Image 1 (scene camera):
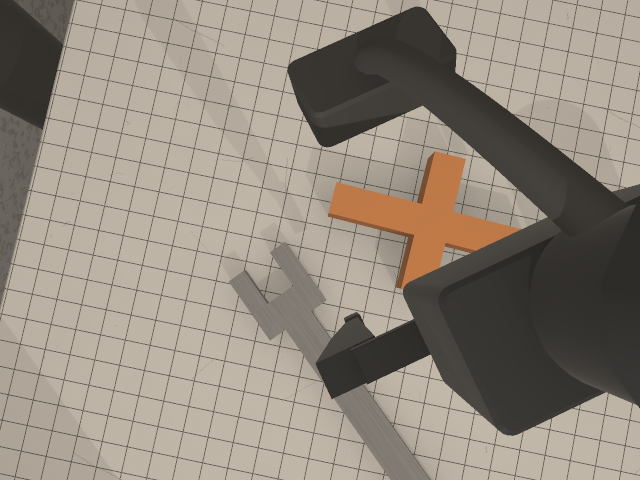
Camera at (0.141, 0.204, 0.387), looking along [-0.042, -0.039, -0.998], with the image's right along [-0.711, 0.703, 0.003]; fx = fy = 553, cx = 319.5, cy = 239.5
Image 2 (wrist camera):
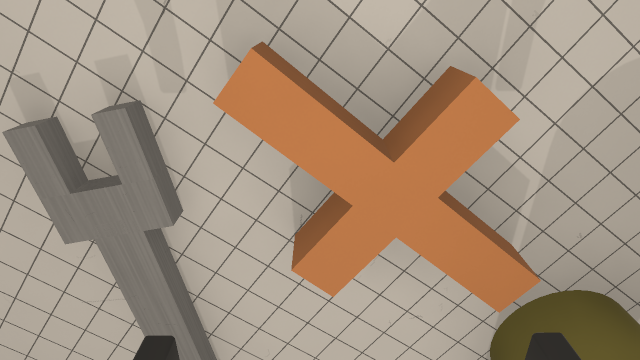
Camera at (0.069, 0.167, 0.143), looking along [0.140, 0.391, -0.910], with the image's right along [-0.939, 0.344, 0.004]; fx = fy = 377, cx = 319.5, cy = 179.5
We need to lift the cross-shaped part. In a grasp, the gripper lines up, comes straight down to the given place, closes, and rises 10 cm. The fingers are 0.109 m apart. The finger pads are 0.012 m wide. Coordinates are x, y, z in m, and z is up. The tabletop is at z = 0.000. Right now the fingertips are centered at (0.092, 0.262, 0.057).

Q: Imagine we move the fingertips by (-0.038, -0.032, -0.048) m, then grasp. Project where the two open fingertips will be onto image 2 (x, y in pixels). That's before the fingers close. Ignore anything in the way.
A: (269, 166) and (555, 164)

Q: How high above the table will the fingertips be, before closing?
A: 0.009 m

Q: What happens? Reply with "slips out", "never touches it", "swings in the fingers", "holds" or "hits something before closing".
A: holds
